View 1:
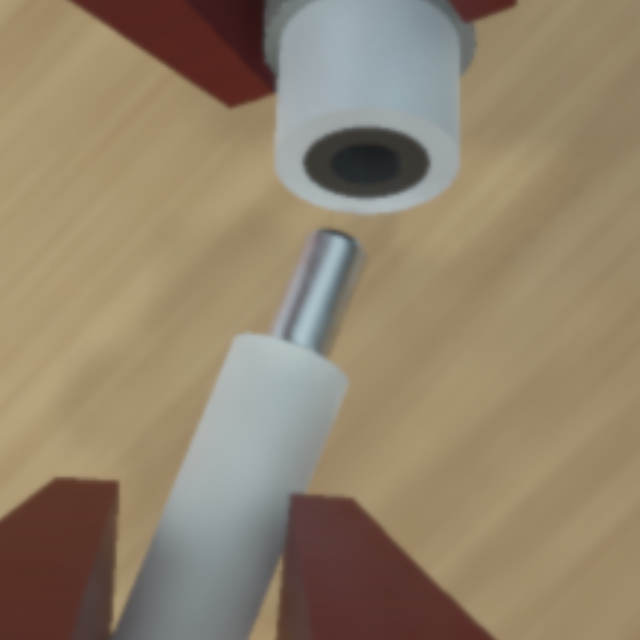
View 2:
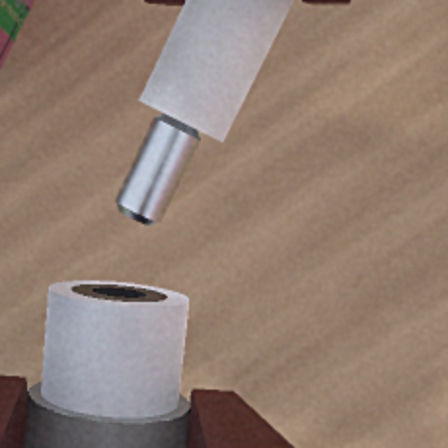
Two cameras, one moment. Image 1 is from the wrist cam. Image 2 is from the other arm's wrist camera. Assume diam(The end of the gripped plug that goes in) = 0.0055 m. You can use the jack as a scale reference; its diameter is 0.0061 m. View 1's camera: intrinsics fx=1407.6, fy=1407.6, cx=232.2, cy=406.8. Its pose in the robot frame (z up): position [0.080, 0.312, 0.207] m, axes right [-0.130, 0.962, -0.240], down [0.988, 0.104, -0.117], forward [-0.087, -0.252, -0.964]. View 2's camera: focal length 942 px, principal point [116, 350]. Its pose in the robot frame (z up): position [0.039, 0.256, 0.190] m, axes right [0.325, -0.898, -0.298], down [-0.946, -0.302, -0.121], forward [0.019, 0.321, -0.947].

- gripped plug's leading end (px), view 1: [340, 240]
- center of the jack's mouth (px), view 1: [366, 163]
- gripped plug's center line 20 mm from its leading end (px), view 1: [249, 465]
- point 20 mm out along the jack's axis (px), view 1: [361, 377]
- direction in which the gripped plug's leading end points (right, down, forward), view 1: [0.37, -0.90, 0.23]
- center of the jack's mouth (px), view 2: [119, 292]
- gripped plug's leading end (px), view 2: [134, 217]
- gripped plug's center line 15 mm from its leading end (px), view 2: [198, 85]
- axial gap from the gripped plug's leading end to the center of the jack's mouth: 9 mm
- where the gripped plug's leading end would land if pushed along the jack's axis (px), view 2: [127, 297]
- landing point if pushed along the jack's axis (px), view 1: [342, 151]

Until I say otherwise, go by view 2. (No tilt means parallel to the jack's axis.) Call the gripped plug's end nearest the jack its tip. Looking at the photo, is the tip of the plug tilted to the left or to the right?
To the left.

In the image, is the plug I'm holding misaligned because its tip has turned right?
No
